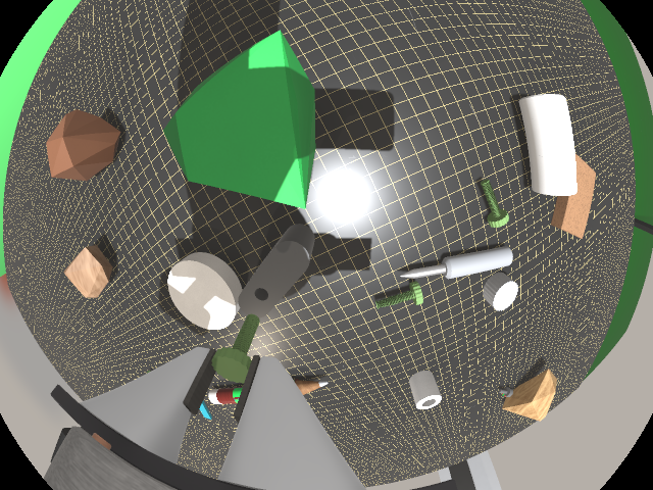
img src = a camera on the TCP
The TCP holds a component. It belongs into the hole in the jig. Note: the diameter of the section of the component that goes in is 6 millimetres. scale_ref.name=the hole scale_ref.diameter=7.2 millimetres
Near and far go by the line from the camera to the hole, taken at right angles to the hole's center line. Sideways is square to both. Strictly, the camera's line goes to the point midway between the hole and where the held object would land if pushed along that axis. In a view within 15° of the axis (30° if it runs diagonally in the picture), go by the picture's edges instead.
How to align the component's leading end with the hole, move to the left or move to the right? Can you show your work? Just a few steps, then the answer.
Tip at (253, 319), hole at (261, 294)
Gap along the axis ≈ 20.0 mm
Pushed straight in, it lands at (265, 294)
Its miss has a component of 3.5 px to the right
Scale that way ≈ 2.04 px/mm
Offset = 3.5 / 2.04 = 1.7 mm
Answer: left
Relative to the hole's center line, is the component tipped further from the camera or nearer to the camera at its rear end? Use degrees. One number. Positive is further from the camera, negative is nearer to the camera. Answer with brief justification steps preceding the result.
If it were straight, the component would be seen about 43° from end-on
It's seen about 45° from end-on
Its rear end leans 45 - 43 = 2° further from the camera, so its tip points nearer to the camera
Answer: 2
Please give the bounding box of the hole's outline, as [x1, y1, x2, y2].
[254, 288, 268, 300]
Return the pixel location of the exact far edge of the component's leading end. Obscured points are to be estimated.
(251, 323)
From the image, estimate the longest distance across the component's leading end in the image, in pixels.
14
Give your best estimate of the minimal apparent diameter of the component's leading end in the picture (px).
10
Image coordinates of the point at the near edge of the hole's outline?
(264, 289)
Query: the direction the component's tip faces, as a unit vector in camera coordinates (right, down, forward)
[0.02, -0.37, 0.93]
